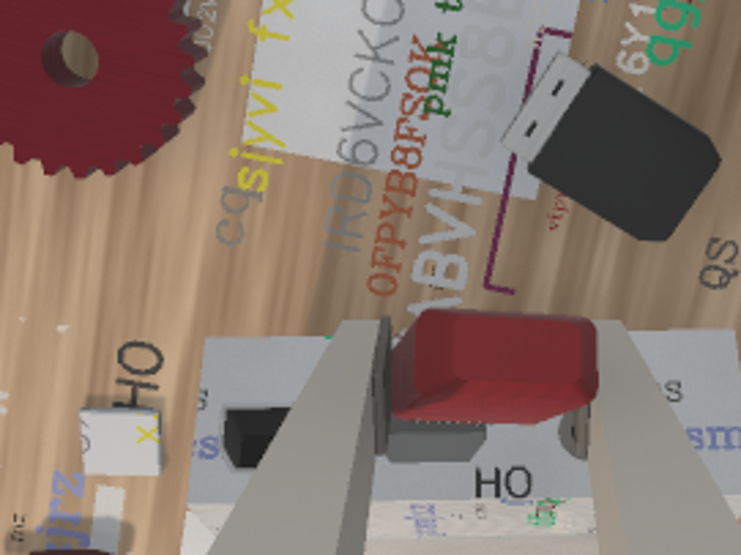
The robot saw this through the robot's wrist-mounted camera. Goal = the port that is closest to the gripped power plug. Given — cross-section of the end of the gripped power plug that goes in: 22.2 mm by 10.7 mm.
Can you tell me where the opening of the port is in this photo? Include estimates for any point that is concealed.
(430, 435)
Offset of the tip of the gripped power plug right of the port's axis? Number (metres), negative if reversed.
0.0050
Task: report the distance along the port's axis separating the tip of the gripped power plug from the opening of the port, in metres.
0.0229
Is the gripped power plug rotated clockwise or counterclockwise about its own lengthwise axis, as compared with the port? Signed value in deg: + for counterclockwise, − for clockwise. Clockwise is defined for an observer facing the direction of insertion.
-1
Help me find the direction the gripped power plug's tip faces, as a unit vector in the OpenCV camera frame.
[-0.20, 0.28, 0.94]
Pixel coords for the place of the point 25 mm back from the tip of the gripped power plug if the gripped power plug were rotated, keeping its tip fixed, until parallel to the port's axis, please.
(448, 343)
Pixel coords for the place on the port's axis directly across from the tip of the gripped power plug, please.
(425, 397)
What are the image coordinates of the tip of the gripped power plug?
(452, 394)
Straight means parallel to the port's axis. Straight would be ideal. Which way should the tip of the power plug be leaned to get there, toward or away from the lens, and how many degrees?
Toward the lens, 14°
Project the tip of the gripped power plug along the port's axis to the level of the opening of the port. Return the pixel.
(454, 432)
